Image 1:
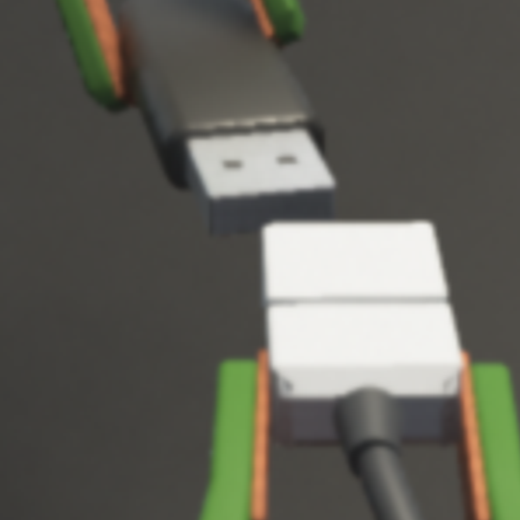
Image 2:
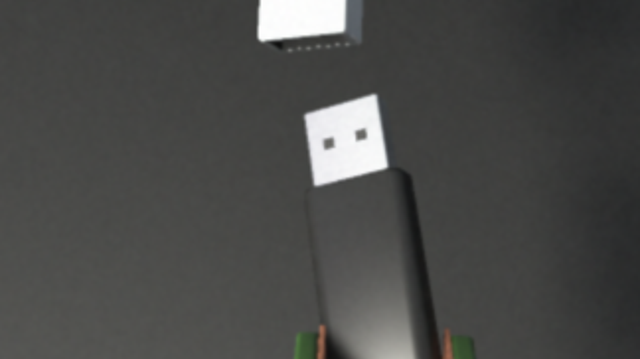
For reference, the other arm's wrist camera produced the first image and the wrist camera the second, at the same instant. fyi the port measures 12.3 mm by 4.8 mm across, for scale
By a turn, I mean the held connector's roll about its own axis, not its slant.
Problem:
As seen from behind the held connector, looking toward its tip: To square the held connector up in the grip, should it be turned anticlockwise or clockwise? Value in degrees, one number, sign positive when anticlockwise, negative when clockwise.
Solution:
-23
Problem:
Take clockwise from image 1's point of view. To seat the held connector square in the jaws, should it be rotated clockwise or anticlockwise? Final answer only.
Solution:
Anticlockwise
